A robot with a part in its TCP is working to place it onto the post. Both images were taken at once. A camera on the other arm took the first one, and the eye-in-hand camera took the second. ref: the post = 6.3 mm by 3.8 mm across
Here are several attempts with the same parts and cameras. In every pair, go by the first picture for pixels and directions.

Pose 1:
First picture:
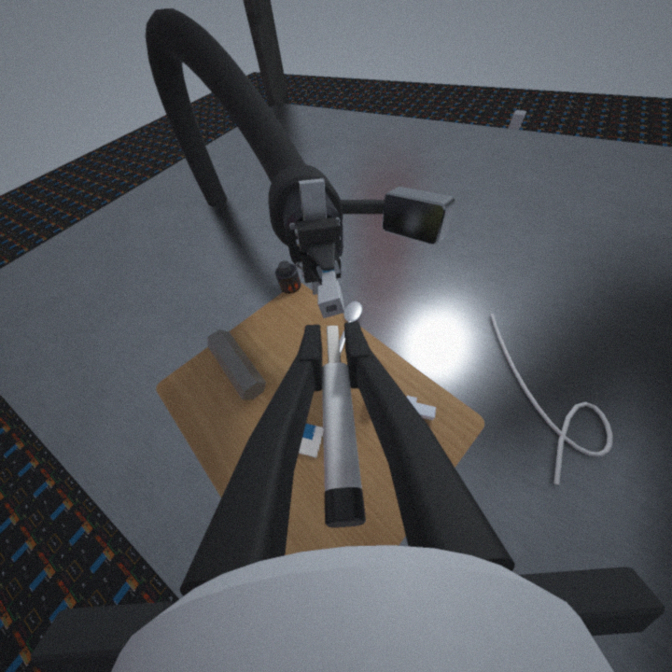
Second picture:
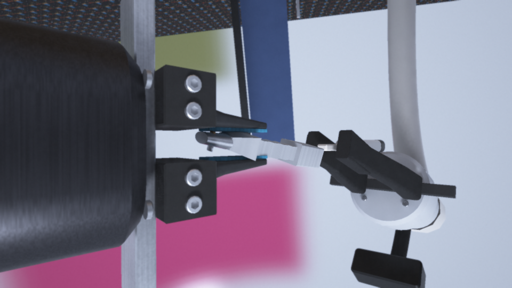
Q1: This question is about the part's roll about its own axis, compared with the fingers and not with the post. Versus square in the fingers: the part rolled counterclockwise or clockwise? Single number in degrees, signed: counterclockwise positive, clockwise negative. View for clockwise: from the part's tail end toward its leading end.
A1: -14

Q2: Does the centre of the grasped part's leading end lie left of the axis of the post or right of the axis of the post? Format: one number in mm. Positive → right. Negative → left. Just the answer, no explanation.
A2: 0.3

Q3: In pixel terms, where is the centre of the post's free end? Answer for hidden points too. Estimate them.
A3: (332, 327)

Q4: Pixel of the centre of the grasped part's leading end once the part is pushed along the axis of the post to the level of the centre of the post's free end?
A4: (332, 321)

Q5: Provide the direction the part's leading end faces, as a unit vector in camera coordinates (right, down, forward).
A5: [0.06, 0.62, -0.78]

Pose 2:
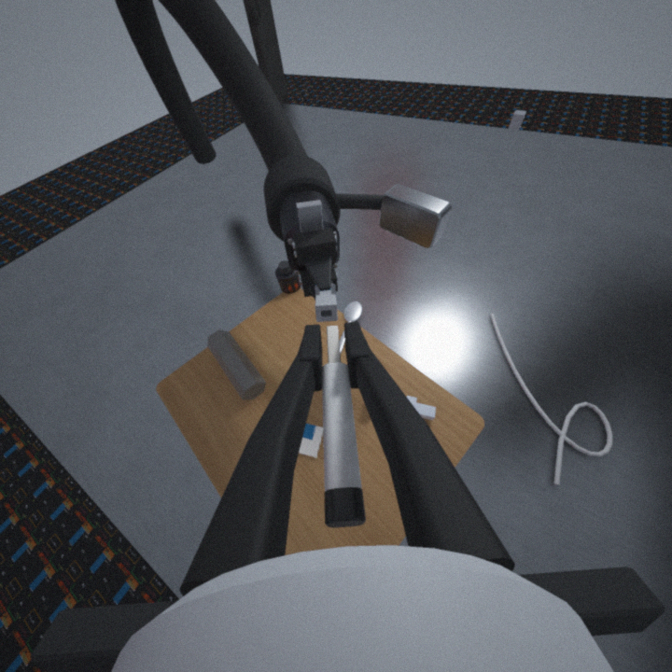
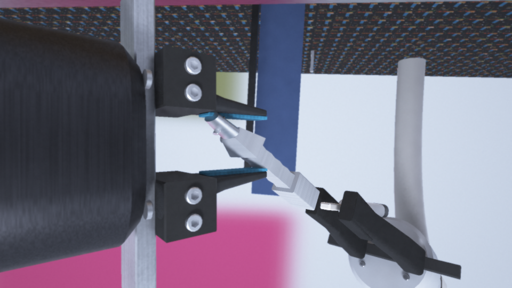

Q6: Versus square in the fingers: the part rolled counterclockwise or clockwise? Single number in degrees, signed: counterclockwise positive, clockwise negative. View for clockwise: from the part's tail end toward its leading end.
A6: 0

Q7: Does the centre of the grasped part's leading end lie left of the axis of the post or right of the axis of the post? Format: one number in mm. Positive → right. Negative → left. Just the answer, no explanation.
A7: -2.8

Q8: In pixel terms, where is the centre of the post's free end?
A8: (332, 327)

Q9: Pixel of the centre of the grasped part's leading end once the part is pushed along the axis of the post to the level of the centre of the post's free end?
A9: (327, 330)

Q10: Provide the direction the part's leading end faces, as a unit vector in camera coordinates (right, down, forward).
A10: [0.05, 0.42, -0.90]

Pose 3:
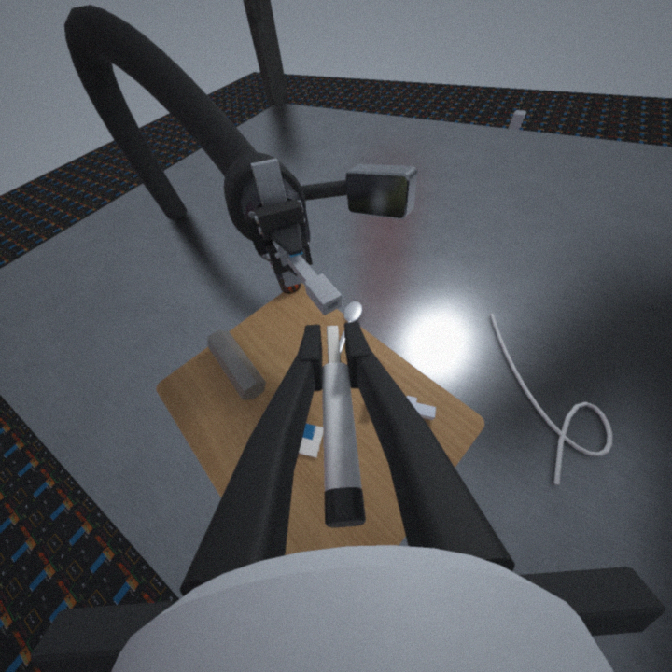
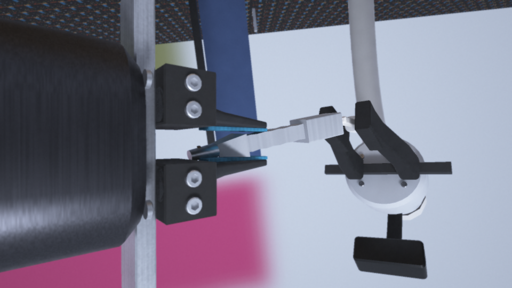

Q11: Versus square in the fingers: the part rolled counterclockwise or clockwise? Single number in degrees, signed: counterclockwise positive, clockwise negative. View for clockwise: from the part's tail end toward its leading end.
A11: -3

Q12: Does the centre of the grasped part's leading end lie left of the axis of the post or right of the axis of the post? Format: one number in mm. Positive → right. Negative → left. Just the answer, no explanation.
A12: 1.2

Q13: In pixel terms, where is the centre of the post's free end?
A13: (332, 327)

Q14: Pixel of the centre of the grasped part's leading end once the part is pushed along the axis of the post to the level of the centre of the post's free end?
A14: (334, 322)

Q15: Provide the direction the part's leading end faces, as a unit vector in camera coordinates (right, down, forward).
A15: [0.55, 0.70, -0.47]

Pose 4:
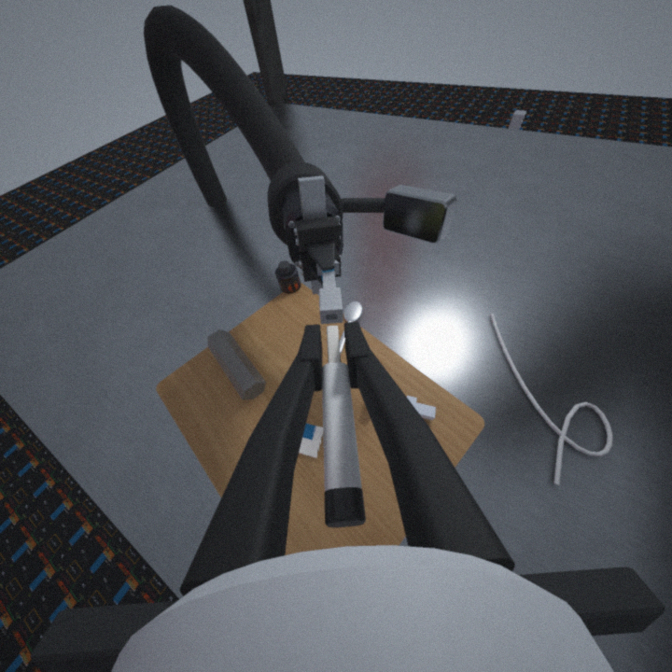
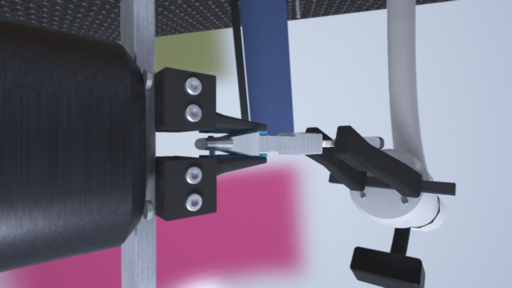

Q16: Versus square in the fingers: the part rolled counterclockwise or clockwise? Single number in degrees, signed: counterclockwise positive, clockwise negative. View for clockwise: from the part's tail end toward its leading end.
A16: 0

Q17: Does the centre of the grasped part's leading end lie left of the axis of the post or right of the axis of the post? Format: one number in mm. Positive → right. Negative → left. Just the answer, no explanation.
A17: 0.0

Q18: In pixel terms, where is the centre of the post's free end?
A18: (332, 327)

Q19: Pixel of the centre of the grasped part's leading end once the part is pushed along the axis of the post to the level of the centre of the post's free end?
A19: (332, 327)

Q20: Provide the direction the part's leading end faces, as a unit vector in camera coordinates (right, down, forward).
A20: [0.06, 0.71, -0.70]

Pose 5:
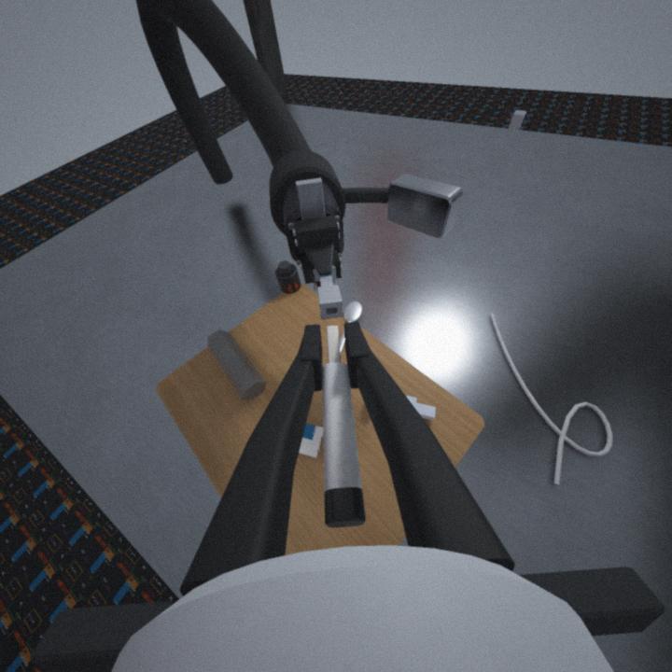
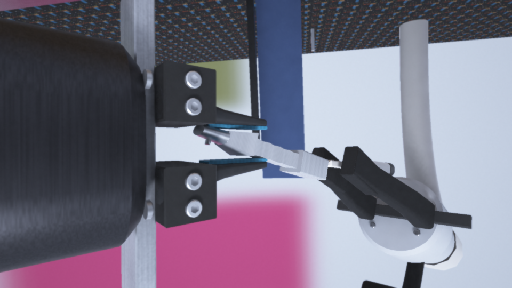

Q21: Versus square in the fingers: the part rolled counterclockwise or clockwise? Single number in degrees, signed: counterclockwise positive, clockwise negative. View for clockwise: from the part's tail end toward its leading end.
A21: 1

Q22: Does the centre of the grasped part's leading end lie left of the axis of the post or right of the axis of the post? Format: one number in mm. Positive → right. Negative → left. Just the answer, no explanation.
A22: 0.3

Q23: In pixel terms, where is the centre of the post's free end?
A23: (332, 327)

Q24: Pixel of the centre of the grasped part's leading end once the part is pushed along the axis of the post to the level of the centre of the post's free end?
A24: (332, 322)

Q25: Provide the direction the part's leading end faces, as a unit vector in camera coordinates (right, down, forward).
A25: [0.10, 0.59, -0.80]
